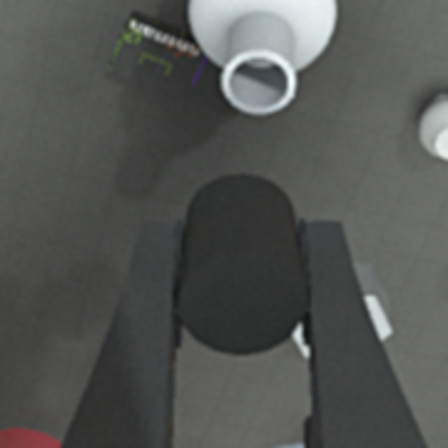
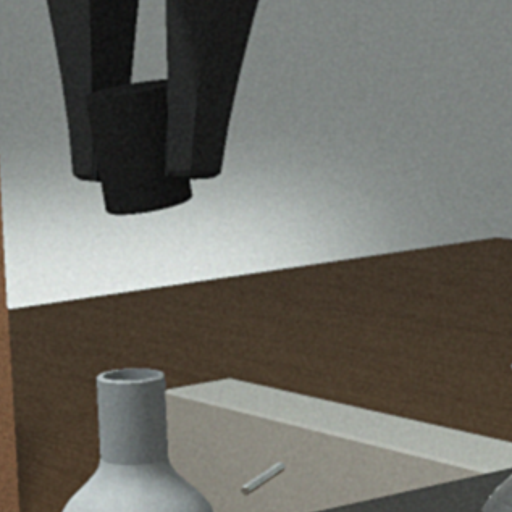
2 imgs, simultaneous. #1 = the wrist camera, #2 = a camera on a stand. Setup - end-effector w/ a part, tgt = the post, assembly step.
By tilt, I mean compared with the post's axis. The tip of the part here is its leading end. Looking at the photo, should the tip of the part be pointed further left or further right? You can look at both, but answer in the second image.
It should be pointed further left.
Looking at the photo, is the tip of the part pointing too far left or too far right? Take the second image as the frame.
It's pointing too far right.
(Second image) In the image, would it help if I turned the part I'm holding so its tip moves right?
No
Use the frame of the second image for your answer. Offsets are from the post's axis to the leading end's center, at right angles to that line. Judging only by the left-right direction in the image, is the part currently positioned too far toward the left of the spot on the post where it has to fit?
No
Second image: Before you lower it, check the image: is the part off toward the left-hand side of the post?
No
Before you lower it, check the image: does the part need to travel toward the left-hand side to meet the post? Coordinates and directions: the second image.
Yes
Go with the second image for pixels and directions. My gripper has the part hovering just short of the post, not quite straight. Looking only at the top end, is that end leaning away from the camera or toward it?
Toward the camera.
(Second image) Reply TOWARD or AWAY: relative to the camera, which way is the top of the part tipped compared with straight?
TOWARD
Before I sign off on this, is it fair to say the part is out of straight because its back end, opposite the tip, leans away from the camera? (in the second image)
No
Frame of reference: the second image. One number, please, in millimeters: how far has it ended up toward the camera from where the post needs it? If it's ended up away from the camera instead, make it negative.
-3 mm
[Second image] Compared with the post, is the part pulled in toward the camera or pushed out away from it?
Pushed out
